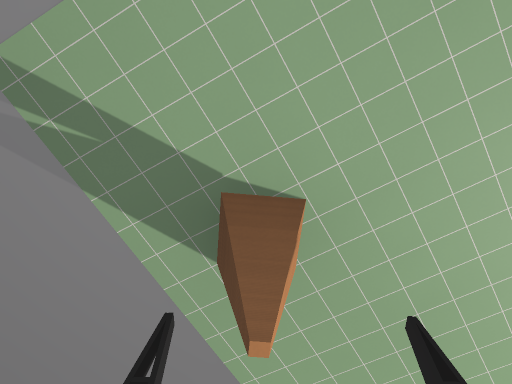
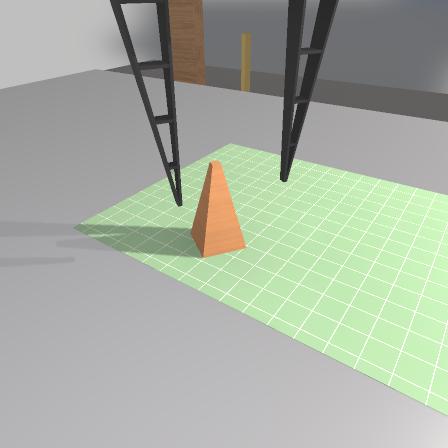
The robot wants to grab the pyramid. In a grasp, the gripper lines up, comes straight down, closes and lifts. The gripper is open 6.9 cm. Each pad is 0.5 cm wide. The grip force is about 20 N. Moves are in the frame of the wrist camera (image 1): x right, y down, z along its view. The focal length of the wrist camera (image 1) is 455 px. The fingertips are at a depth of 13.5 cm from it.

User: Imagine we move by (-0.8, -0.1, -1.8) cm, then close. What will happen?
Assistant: It's held firmly, and lifts cleanly.
